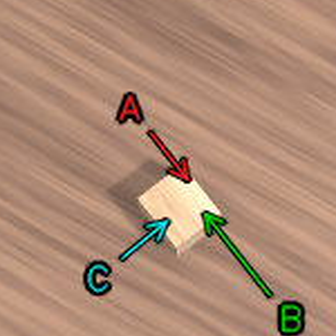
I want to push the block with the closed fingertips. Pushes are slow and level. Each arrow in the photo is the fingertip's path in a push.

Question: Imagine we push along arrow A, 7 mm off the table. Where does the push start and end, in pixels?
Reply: From (150, 132) to (187, 179)

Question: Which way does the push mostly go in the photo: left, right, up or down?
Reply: down

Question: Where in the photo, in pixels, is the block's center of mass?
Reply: (179, 210)

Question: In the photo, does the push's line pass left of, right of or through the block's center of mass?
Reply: Right of it

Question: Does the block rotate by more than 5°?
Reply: Yes.
